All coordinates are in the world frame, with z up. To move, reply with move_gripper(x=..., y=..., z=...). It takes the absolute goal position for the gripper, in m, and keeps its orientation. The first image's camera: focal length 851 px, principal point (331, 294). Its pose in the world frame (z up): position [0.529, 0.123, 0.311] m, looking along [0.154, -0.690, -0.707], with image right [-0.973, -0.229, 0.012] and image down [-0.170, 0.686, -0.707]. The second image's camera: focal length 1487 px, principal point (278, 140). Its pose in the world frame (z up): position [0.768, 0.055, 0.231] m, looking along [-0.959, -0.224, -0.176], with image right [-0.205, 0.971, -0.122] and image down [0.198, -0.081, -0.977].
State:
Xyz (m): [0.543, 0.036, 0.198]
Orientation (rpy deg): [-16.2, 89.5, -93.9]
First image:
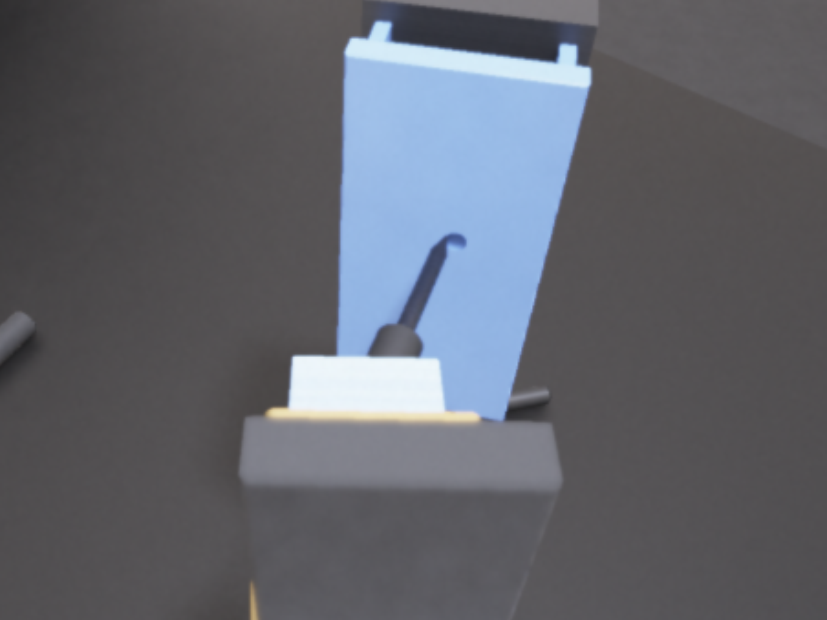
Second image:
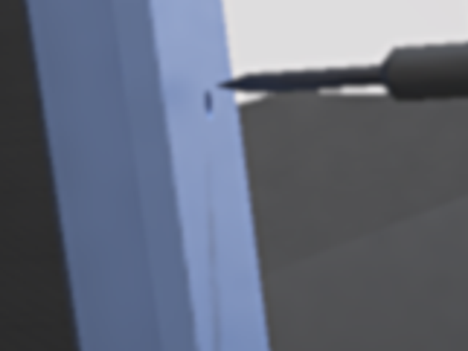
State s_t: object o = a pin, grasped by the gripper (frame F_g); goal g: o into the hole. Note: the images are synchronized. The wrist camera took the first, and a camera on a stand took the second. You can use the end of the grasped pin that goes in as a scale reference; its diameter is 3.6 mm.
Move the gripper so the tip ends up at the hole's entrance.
move_gripper(x=0.541, y=0.034, z=0.195)
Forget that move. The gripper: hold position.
move_gripper(x=0.543, y=0.036, z=0.198)
